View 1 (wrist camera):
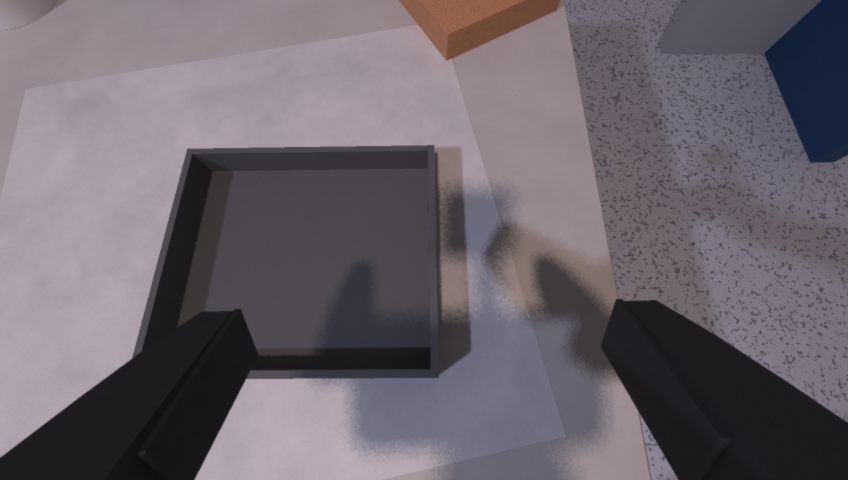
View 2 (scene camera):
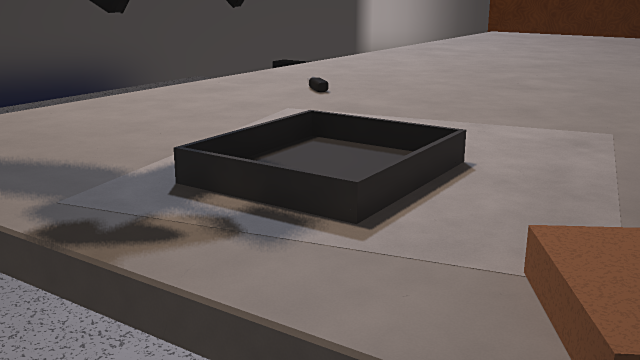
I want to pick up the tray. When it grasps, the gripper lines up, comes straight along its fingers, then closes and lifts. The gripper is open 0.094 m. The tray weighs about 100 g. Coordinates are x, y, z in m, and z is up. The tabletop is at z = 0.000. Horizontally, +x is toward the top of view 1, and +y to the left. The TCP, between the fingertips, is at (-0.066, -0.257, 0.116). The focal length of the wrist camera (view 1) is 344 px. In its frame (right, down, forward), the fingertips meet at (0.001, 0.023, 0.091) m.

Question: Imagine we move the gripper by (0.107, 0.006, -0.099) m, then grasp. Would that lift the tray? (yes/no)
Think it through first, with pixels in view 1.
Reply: Open fingertips: (344, 172) and (491, 168)
Their height above the table: 0.017 m
Way in: clear.
The fingers overlap it by 0.021 m from their tips.
Width at the pads: 0.003 m
Once gripped, the pads press on it head-on.
Weight: about 100 g
Center of mass: (307, 258)
The pads can hold that.
Answer: yes
